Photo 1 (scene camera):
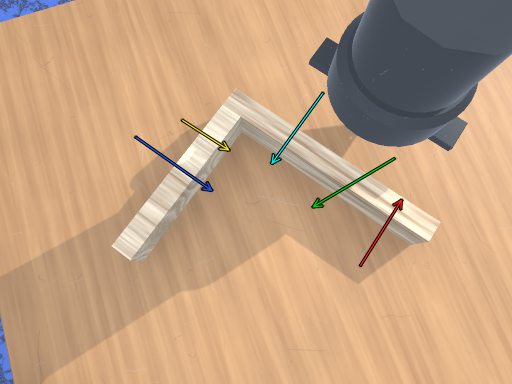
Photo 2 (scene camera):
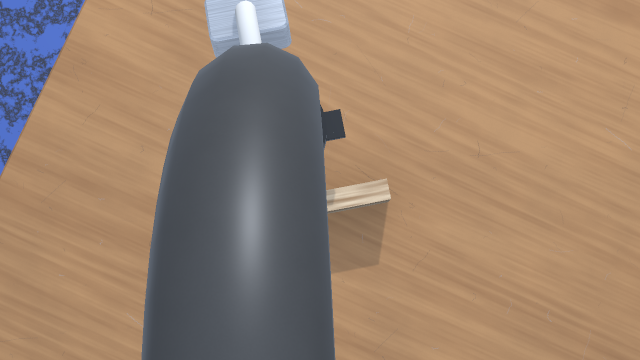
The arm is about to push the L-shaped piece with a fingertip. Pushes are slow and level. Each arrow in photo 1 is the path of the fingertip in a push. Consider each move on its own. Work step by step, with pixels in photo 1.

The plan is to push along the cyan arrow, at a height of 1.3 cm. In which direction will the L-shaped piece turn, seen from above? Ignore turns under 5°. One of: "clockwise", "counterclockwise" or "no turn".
Center of mass: (264, 174)
Path: (322, 93) to (272, 163)
Looking along the push, its line passes 0.1 cm right of the center of mass.
That leaves almost no lever to turn it.
Answer: no turn

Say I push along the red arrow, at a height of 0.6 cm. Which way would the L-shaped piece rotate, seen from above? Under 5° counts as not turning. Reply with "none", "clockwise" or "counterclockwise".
Center of mass: (264, 174)
Path: (360, 265) to (401, 200)
Looking along the push, its line passes 9.2 cm right of the center of mass.
Pushing on the right turns it counterclockwise.
Answer: counterclockwise
